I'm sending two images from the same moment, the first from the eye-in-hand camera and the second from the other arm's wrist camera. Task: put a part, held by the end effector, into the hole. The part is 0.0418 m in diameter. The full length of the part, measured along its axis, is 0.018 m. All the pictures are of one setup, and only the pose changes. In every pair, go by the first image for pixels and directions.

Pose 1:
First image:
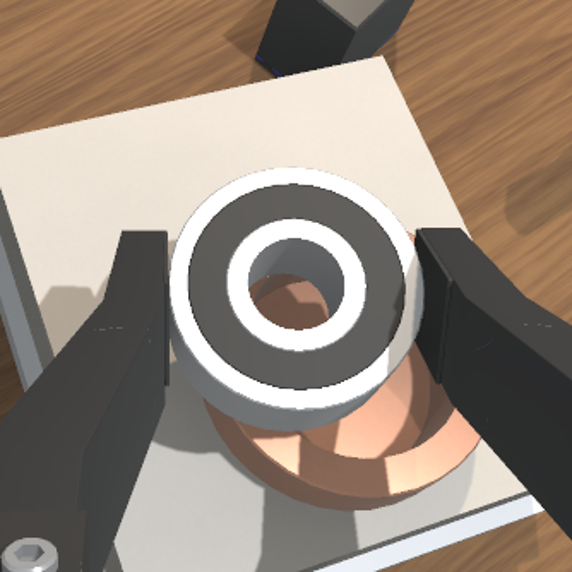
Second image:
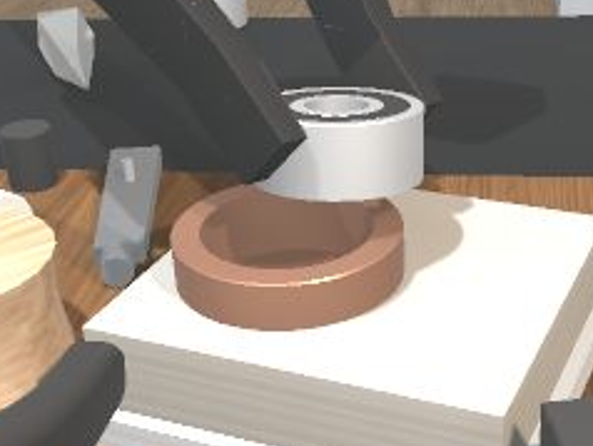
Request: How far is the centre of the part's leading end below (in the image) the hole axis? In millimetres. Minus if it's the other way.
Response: -2
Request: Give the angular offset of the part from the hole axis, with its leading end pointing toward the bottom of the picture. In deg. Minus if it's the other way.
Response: -5
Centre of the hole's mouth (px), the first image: x=356, y=347
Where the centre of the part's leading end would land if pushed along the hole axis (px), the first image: x=273, y=331

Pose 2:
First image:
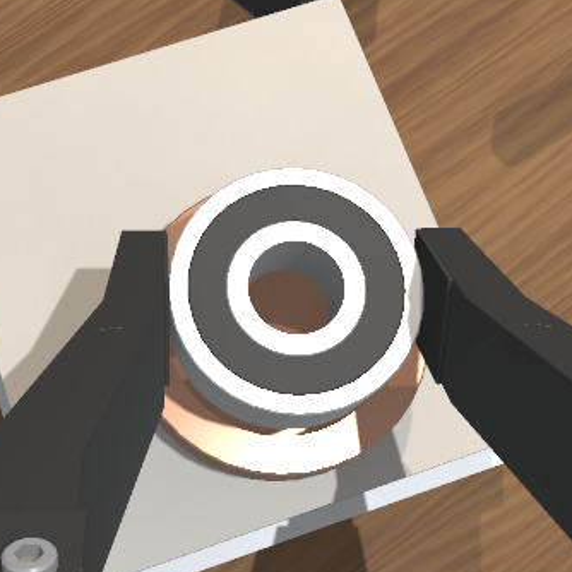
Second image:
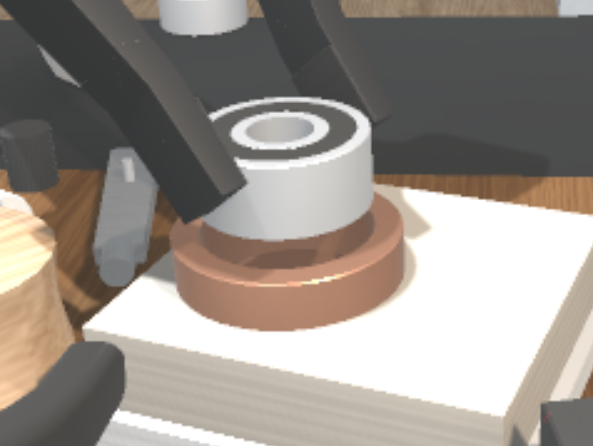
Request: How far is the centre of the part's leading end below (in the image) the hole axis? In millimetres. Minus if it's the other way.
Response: 0
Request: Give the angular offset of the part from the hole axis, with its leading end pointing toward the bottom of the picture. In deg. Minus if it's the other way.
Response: 0
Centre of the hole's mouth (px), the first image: x=279, y=322
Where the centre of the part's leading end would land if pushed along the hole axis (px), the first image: x=279, y=321
